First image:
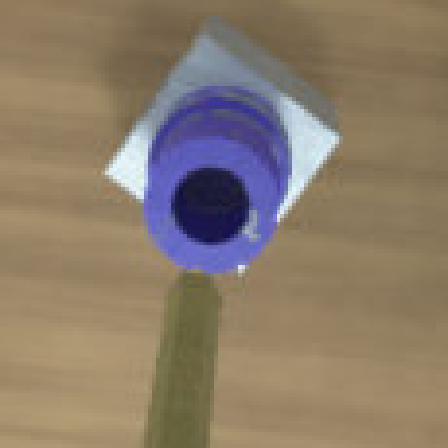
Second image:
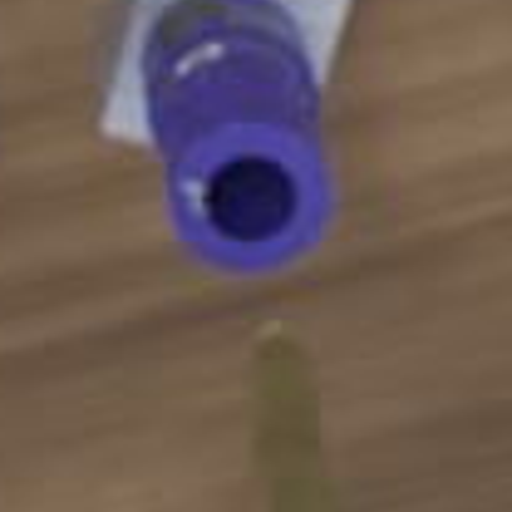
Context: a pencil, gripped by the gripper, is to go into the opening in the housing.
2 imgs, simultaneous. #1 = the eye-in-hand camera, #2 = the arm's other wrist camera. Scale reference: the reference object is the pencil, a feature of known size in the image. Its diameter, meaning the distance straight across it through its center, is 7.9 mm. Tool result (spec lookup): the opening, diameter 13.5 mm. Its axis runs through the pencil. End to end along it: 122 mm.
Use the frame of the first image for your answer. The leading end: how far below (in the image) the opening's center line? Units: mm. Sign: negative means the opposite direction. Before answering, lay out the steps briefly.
Leading end at [198, 268], opening at [210, 205]
Gap along the axis ≈ 41.6 mm
Pushed straight in, it lands at [209, 217]
Its miss has a component of 11.3 px toward the bottom of the picture
Scale that way ≈ 5.89 px/mm
Offset = 11.3 / 5.89 = 1.9 mm
Final answer: +1.9
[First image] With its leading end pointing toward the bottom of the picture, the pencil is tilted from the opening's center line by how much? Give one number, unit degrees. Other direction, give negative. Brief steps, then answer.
Leading end at [198, 268]
50 mm back along its center line: [183, 384]
If it were straight, that would be at [179, 350]
The difference has a component of 33.8 px toward the bottom of the picture
At about 7.6 px/mm, that's 33.8 / 7.6 = 4.4 mm
Its tail end leans asin(4.4 / 50) = 5° that way, so its leading end points toward the top of the picture
Final answer: -5
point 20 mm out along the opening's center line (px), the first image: [205, 228]
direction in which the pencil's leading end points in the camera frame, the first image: [0.03, -0.43, 0.90]
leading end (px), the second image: [272, 319]
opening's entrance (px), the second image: [250, 199]
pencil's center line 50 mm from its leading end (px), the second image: [293, 499]
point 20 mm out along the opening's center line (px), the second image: [261, 259]
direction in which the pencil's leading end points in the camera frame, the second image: [-0.02, -0.40, 0.91]
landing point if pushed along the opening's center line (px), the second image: [247, 186]
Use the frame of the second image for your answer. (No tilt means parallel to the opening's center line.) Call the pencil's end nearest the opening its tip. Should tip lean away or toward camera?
toward
